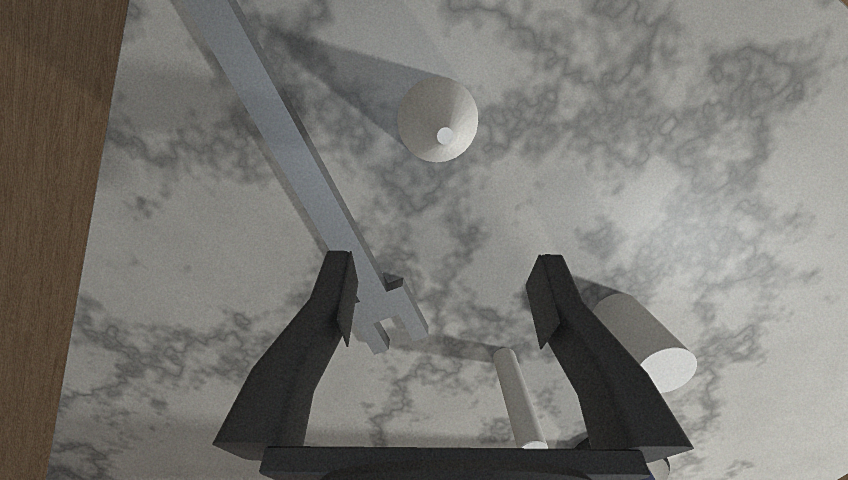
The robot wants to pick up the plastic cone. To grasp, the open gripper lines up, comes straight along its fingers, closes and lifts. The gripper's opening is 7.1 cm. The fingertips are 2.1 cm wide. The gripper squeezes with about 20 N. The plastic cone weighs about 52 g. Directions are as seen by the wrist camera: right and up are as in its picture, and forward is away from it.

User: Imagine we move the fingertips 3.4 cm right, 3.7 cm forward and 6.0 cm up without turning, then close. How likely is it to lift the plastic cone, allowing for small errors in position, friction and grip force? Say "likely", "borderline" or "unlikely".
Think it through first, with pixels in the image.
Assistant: Open fingertips: (437, 144) and (575, 147)
Their height above the table: 4.5 cm
Way in: a finger hits the plastic cone at (439, 147).
Answer: unlikely
